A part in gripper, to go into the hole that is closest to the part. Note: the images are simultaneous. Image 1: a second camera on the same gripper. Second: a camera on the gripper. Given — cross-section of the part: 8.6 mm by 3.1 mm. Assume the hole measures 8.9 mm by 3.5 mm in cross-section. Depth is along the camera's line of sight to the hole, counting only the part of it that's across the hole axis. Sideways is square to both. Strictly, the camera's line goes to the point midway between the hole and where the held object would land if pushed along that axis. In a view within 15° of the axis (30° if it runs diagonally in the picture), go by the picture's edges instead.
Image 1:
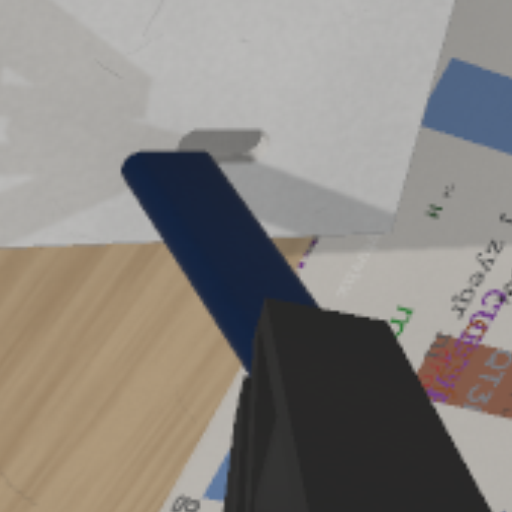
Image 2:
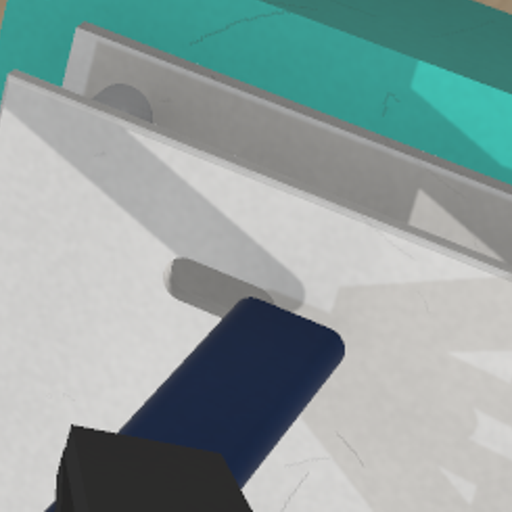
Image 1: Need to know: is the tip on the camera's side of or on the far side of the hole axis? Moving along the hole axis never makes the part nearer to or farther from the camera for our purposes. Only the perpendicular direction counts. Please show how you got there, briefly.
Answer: Image 1: tip at (167, 166), hole at (223, 146)
Image 2: tip at (288, 332), hole at (219, 294)
Let g be the gap along the axis, d the offset away from image 1's camera, and s the offset to the right in image 1
s ≈ -5.0 mm
In image 1 it looks -1.5 mm out along the axis: 0.63 g + 0.78 d + 0.02 s = -1.5
In image 2 it looks -1.5 mm out along the axis: 0.51 g - 0.35 d + 0.79 s = -1.5
Solving: g = 2.3 mm, d = -3.7 mm
Answer: camera's side
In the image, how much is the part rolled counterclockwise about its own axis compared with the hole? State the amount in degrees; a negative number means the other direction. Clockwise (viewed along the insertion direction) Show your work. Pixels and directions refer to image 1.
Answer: Across its tip, its midline runs from (121, 167) to (212, 165)
Matched to the hole, that would run from (121, 167) to (212, 165)
So it's rolled about 0°
Answer: 0
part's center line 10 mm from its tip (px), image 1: (210, 230)
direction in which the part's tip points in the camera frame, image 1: [-0.40, -0.41, 0.82]
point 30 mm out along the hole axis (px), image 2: (49, 472)
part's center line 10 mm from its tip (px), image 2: (240, 389)
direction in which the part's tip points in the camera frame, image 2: [0.40, -0.25, 0.88]
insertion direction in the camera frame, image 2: [0.40, -0.25, 0.88]
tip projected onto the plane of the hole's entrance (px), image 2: (299, 320)
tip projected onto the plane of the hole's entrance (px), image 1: (158, 153)
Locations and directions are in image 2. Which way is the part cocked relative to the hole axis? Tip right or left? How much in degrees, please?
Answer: 0 degrees
